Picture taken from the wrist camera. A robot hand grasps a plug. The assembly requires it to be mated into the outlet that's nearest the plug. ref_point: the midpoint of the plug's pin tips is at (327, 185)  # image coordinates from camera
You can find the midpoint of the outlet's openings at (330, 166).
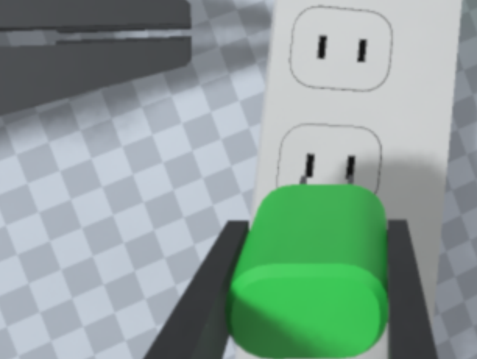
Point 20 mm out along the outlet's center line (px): (338, 182)
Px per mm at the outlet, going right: 3.2

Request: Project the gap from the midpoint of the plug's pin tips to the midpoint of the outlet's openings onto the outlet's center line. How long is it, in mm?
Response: Hard to tell from nearly end-on: probably 6 to 28 mm. A side view would settle it.
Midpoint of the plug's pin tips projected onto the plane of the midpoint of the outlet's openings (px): (318, 165)
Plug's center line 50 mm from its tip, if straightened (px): (355, 250)

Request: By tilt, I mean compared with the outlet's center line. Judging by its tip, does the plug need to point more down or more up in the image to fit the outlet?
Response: down

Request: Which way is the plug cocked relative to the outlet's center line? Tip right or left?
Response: Right

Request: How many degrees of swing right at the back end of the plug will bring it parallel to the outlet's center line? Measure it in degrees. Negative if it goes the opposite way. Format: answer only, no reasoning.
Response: 11

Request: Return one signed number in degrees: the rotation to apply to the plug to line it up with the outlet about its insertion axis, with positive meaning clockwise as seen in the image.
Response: 6

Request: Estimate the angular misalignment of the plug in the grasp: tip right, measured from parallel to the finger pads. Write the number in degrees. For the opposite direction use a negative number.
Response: 0

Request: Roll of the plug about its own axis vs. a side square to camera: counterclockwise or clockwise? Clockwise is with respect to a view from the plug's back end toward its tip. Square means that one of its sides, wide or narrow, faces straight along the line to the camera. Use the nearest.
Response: Counterclockwise
